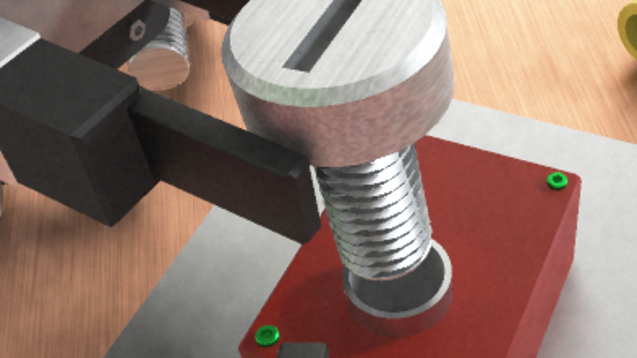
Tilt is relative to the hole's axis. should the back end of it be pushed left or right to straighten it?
right
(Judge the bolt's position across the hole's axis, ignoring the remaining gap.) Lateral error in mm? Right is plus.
-2 mm
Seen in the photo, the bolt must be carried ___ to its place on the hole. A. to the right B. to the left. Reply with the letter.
A
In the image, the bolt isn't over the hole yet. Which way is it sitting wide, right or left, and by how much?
Left, 2 mm
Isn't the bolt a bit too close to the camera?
Yes
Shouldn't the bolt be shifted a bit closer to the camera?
No
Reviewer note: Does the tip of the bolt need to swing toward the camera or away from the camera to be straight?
The tip needs to swing 2.6° away from the camera.
